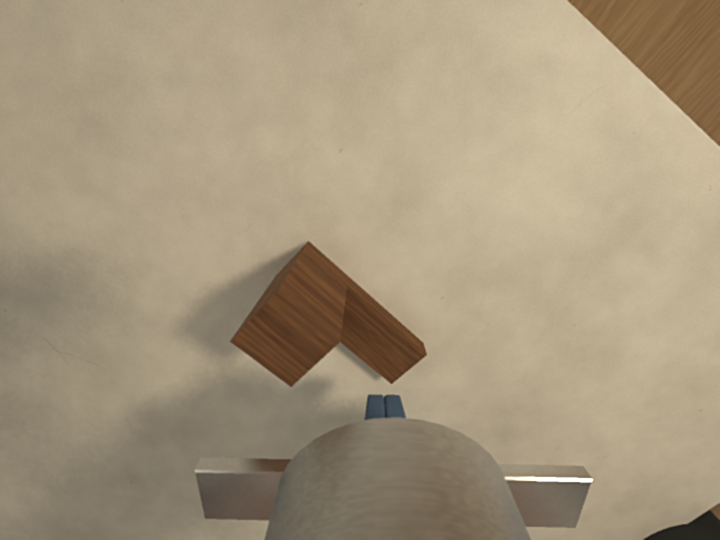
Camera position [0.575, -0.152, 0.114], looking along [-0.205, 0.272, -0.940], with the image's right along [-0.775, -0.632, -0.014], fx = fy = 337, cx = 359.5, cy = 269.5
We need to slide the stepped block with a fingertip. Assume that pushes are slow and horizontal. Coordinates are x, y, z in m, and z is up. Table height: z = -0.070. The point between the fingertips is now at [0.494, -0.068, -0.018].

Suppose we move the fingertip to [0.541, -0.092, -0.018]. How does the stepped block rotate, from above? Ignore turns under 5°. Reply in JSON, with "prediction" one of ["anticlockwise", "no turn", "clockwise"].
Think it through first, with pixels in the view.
The push goes from [383, 402] to [337, 313].
In the view, it goes mostly up.
The center of mass is at [323, 311]. Projected to the push's height, it's at [317, 336].
The push's line passes right of the center of mass.
Pushing up, right of the center of mass, turns it counterclockwise.
Answer: {"prediction": "anticlockwise"}

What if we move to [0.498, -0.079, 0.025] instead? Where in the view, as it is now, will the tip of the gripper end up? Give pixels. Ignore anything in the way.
[401, 464]

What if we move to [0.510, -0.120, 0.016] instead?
[452, 355]

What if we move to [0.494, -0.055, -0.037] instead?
[366, 392]

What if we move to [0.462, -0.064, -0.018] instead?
[426, 439]

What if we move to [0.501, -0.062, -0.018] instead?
[364, 402]

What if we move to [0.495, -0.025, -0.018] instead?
[328, 452]

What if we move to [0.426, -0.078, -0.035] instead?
[486, 433]
